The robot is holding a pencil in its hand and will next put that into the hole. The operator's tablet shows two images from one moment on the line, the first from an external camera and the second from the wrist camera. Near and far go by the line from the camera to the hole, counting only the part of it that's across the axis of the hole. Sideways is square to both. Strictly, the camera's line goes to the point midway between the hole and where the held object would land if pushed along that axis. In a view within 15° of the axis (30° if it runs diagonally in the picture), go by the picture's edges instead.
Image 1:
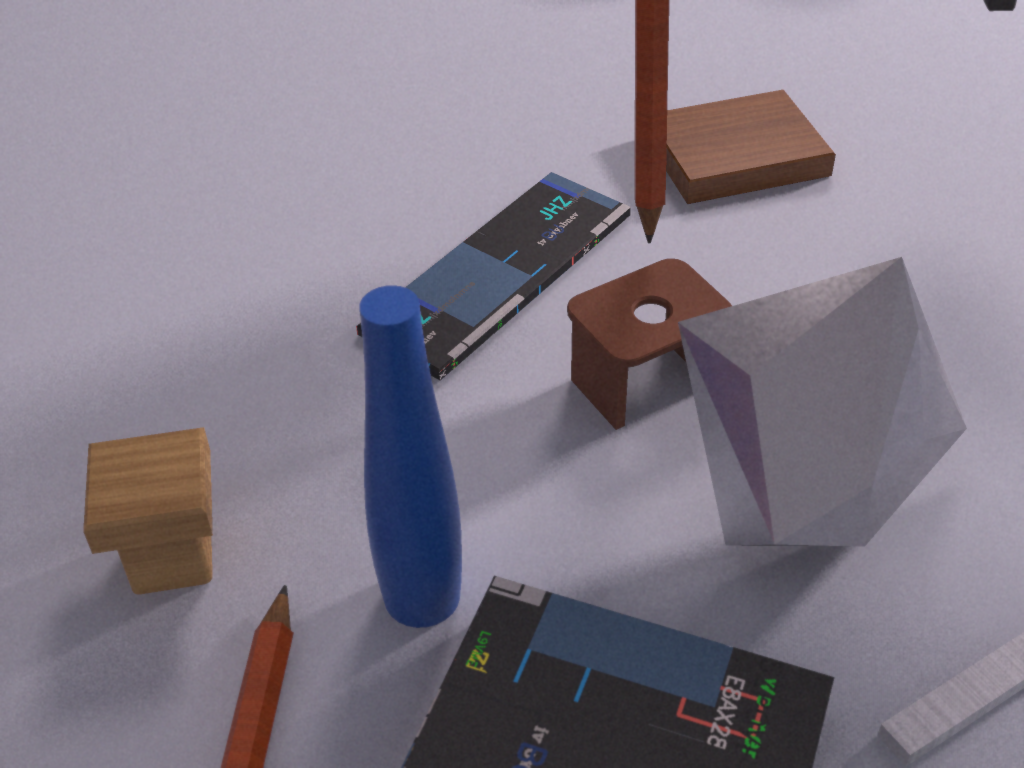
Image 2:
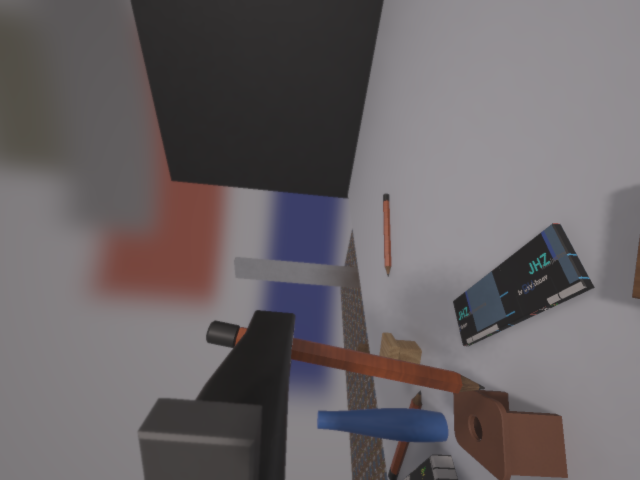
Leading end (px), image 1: (649, 242)
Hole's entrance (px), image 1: (652, 309)
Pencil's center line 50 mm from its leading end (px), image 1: (651, 76)
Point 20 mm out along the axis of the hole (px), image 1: (656, 251)
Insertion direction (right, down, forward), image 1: [0.01, 0.71, 0.71]
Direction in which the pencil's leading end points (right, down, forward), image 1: [0.05, 0.79, 0.61]
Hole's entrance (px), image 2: (474, 427)
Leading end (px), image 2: (484, 388)
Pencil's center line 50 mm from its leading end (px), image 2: (377, 365)
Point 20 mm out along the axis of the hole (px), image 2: (434, 425)
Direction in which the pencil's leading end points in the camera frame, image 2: [0.97, 0.23, 0.06]
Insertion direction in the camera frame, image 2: [0.99, 0.09, 0.05]
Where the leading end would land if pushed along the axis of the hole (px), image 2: (490, 388)
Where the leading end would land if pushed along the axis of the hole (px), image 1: (648, 251)
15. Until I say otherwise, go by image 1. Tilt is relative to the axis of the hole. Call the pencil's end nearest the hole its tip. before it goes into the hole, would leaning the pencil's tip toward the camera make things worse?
yes
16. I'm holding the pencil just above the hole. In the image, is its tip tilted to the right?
Yes
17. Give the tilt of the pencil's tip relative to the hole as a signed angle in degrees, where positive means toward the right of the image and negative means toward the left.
+3°
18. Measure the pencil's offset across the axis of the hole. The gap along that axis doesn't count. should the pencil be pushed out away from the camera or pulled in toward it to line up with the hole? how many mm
pulled in toward the camera, 24.7 mm
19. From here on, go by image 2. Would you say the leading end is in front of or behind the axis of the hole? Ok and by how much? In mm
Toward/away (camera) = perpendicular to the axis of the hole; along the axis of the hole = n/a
In front, 18.7 mm
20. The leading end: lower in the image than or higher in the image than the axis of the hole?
Higher
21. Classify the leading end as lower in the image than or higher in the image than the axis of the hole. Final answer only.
Higher
